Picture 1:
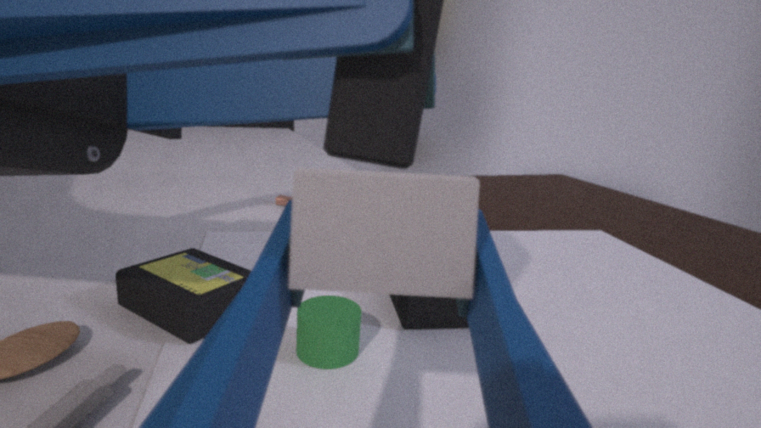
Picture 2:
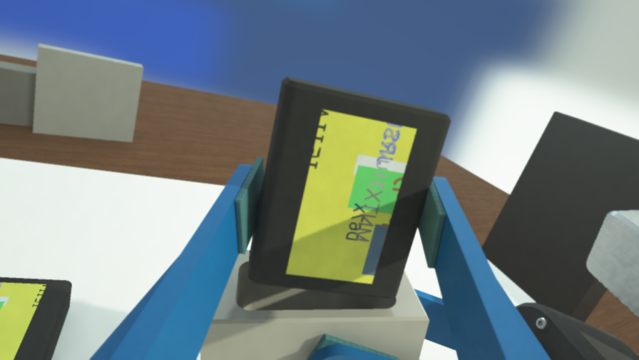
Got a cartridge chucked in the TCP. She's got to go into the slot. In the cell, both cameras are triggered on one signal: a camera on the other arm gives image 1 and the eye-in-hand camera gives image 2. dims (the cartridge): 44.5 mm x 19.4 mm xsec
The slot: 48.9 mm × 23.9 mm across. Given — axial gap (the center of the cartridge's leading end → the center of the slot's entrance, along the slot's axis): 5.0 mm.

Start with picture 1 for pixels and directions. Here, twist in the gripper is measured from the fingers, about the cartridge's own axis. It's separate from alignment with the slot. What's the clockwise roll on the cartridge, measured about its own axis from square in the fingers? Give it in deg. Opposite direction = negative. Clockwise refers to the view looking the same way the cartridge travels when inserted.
-12.8
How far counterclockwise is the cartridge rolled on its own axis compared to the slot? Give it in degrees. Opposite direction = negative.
1.0
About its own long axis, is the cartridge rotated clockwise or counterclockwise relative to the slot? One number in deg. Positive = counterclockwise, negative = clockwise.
1.0
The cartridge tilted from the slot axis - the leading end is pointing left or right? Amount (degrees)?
Left, 6.8°
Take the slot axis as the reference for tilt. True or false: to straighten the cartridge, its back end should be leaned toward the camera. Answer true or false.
false
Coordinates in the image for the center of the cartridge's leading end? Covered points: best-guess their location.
(370, 154)
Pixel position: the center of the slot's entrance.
(380, 174)
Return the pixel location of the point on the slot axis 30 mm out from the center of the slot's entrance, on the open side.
(387, 55)
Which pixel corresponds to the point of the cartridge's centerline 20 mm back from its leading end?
(383, 73)
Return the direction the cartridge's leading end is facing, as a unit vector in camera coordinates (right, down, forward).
[-0.17, 0.96, 0.20]
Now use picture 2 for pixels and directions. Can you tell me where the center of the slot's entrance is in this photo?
(315, 282)
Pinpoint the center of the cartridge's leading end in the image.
(320, 275)
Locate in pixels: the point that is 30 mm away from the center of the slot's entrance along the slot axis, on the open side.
(324, 198)
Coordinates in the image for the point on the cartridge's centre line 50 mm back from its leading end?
(360, 115)
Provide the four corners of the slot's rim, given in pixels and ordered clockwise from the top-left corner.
(239, 259), (380, 260), (400, 308), (234, 310)
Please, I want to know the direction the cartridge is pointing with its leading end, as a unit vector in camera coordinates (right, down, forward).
[-0.22, 0.94, 0.27]
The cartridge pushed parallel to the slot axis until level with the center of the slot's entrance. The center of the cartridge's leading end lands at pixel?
(319, 289)
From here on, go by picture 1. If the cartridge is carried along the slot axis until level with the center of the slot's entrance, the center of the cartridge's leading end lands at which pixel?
(369, 174)
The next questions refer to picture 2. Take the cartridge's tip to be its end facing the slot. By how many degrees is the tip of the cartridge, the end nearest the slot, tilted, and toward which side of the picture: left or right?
6.9° to the left
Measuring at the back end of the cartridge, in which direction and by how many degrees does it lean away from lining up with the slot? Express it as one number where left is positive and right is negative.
-6.9°
